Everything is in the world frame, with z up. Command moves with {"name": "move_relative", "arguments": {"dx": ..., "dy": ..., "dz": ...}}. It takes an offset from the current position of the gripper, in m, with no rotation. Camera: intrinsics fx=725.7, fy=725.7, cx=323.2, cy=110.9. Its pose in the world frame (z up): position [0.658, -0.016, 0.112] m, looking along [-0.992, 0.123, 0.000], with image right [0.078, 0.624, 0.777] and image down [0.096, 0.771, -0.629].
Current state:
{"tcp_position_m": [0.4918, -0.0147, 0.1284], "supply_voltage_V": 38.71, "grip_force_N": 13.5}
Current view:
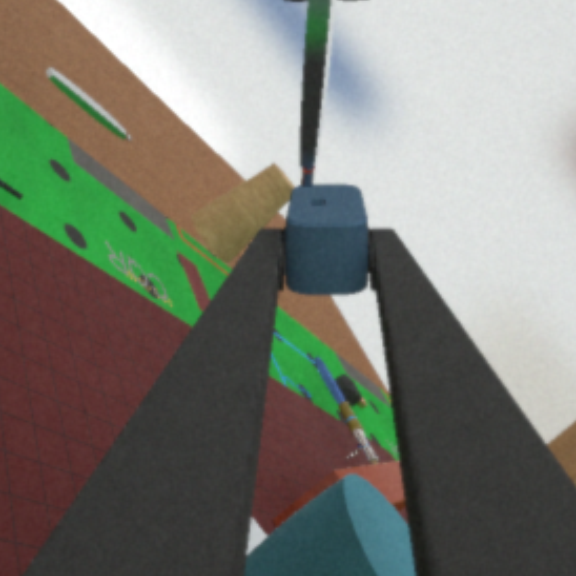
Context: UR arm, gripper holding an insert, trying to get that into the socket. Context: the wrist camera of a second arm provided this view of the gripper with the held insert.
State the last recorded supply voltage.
38.71 V
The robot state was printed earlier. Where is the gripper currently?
[0.4918, -0.0147, 0.1284]
